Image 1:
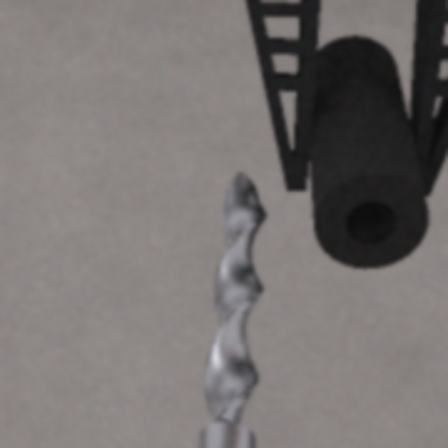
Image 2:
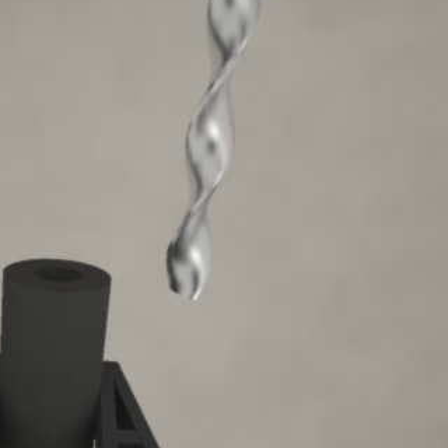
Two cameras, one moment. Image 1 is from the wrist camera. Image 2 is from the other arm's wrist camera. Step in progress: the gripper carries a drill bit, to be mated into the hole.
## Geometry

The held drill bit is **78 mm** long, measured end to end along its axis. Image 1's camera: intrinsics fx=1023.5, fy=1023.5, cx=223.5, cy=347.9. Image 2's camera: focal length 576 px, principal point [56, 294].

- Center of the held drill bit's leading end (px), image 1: [246, 190]
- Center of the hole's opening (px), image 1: [371, 223]
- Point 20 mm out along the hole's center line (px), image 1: [385, 322]
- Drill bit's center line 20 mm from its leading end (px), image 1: [239, 288]
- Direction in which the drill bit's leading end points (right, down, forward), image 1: [0.06, -0.67, 0.74]
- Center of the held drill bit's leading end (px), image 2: [182, 291]
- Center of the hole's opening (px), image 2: [57, 273]
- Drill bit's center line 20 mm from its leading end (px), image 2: [211, 133]
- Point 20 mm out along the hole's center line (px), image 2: [68, 123]
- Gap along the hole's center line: 0.2 mm
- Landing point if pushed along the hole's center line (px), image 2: [182, 293]
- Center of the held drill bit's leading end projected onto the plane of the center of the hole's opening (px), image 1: [246, 189]
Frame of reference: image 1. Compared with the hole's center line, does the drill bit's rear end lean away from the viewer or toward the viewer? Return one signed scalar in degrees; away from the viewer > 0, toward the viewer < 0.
0
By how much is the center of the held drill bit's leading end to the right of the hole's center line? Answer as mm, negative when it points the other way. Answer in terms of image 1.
-15.8
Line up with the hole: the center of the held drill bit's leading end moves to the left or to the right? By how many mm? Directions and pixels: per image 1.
15.8 mm right
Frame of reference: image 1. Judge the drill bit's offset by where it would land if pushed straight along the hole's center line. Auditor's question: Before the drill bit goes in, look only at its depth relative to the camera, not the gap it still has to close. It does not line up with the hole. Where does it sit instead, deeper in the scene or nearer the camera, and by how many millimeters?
Nearer the camera, 6.6 mm
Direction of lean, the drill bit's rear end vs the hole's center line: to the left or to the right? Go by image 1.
Left
